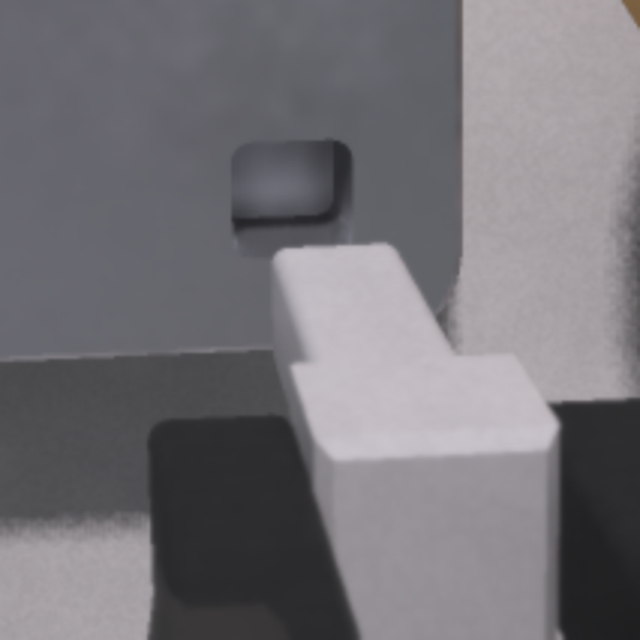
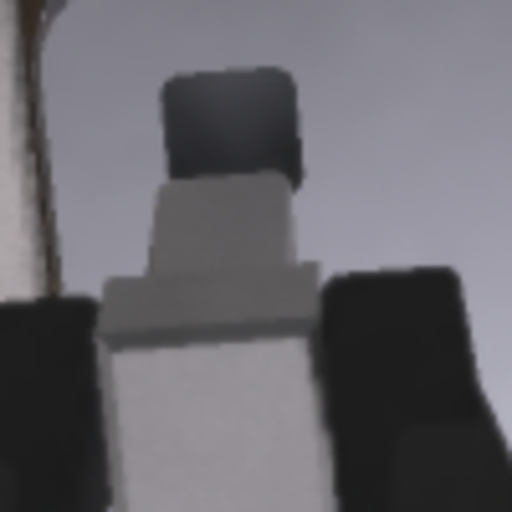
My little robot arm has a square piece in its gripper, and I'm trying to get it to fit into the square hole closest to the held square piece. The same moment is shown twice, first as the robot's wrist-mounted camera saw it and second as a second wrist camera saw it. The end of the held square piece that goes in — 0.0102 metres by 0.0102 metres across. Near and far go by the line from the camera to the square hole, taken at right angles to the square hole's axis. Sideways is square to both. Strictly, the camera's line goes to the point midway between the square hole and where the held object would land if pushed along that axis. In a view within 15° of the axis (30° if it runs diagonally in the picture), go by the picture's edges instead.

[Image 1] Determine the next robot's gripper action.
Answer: It's lined up and straight, so guide it straight in.
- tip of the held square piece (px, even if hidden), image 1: [335, 304]
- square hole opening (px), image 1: [292, 199]
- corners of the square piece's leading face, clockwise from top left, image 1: [276, 251], [393, 246], [393, 357], [277, 362]
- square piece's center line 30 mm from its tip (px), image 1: [415, 495]
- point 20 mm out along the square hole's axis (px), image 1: [324, 278]
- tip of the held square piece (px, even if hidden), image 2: [228, 238]
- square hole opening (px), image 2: [232, 135]
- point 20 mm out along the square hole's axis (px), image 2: [229, 214]
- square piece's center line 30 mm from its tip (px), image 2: [220, 395]
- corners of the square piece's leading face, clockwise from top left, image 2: [160, 184], [284, 174], [294, 291], [172, 301]
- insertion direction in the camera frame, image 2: [0.02, -0.18, 0.98]
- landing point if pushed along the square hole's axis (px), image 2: [231, 135]
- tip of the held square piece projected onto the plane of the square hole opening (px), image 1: [292, 199]
